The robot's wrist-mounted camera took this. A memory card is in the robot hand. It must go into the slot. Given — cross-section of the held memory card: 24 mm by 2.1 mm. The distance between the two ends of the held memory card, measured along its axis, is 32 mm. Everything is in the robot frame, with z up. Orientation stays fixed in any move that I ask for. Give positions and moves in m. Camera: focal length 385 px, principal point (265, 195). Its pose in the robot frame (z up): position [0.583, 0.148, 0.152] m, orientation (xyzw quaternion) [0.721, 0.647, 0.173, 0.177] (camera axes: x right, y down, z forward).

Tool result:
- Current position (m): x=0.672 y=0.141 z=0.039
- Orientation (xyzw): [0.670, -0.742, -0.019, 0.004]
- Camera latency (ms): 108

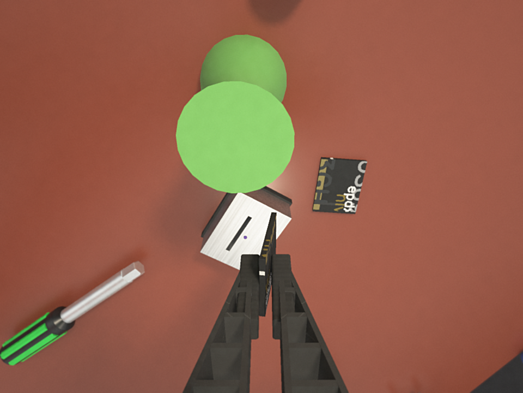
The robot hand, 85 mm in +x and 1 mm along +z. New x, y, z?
x=0.757 y=0.141 z=0.040

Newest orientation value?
[0.670, -0.742, -0.019, 0.004]

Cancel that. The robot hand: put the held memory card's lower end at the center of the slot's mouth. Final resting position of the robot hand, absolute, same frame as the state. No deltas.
x=0.693 y=0.122 z=0.002
